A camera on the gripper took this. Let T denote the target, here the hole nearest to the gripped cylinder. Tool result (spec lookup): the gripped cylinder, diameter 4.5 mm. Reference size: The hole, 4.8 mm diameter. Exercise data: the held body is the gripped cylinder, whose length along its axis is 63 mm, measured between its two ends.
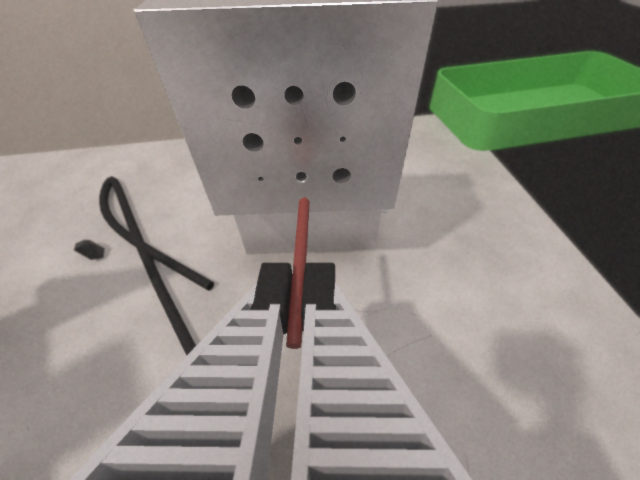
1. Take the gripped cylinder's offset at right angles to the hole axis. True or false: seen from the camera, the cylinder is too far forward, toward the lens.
False
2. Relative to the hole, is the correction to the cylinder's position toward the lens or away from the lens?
Toward the lens
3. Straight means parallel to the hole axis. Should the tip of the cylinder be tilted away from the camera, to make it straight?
Yes
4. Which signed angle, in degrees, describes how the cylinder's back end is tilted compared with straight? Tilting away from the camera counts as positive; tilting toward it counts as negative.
+2°
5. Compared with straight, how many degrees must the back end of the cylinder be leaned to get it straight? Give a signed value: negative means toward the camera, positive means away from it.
-2°
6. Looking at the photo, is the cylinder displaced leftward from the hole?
No
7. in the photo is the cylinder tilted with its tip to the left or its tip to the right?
right
